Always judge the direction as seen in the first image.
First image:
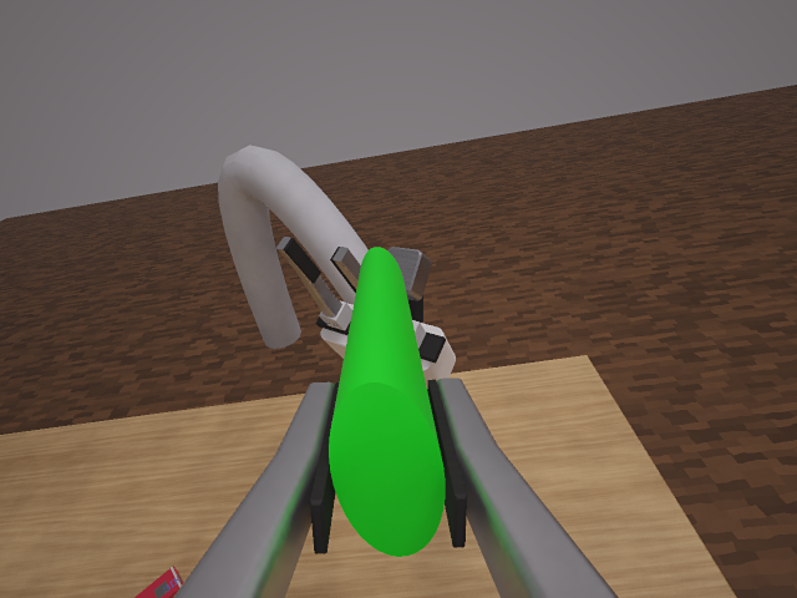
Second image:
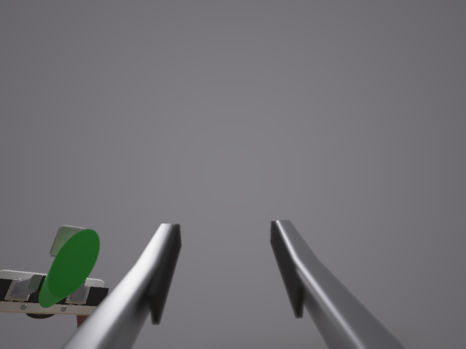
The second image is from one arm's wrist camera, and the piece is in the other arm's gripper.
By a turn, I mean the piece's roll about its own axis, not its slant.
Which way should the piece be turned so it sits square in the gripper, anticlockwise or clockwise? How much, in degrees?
clockwise, 9.1 degrees

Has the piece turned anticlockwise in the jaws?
yes

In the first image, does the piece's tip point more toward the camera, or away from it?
away
